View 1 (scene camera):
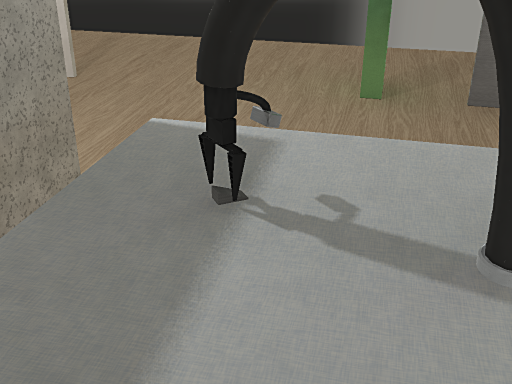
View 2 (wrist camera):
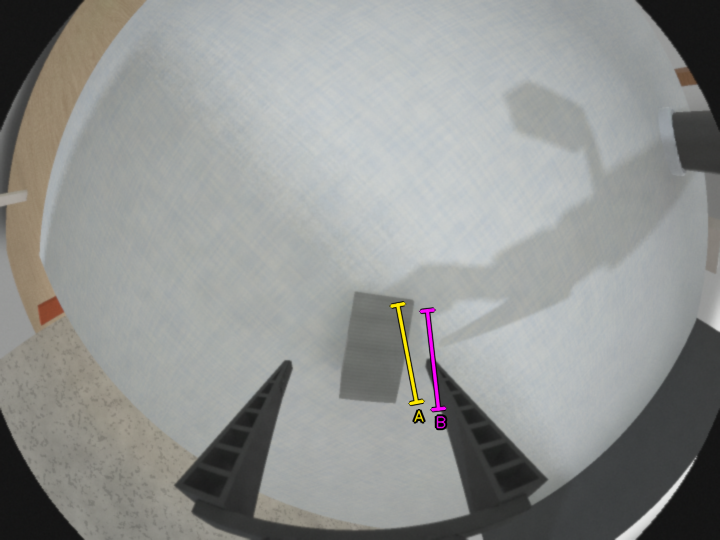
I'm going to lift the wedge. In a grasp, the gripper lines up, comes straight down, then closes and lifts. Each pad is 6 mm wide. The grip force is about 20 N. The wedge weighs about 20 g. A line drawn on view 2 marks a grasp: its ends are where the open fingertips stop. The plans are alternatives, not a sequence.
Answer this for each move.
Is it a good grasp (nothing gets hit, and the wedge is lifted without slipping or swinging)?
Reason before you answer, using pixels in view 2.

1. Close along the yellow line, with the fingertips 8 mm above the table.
Open fingertips: (397, 304) and (416, 402)
Way in: clear.
The fingers overlap it by 6 mm from their tips.
They meet a corner or a slope.
That's too steep for friction to hold.
Answer: No

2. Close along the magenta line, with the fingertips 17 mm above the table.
Open fingertips: (427, 310) and (438, 409)
Way in: clear.
Between the pads: nothing. They close 16 mm to the side of it.
Answer: No
